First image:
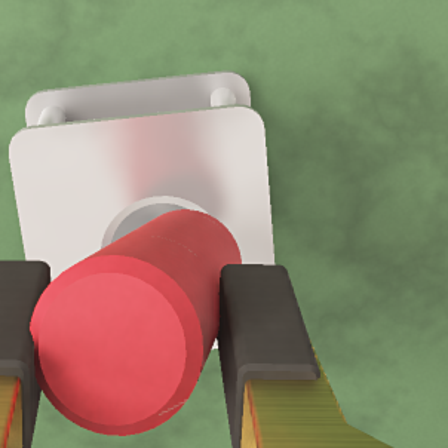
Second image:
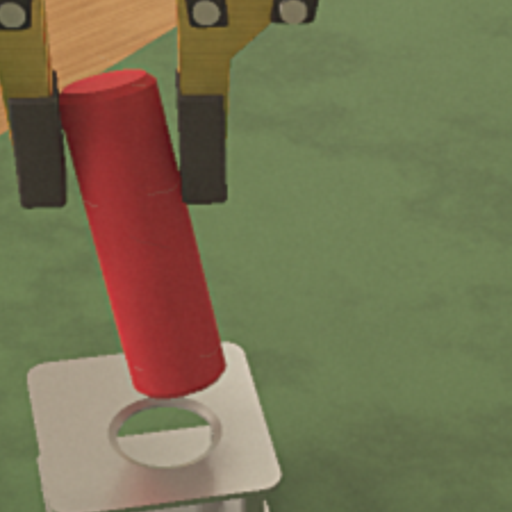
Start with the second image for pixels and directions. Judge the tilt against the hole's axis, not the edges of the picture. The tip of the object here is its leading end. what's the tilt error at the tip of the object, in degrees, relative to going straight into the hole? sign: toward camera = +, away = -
+19°
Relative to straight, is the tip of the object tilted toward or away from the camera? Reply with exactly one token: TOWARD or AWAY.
TOWARD
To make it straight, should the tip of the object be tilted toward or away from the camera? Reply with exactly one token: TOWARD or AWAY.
AWAY
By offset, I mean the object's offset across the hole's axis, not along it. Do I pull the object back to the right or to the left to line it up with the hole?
left
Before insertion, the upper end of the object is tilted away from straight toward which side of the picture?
Left
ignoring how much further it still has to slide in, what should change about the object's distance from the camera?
make it closer
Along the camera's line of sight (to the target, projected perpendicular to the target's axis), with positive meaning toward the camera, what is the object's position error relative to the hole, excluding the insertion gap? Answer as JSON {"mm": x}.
{"mm": -3.0}
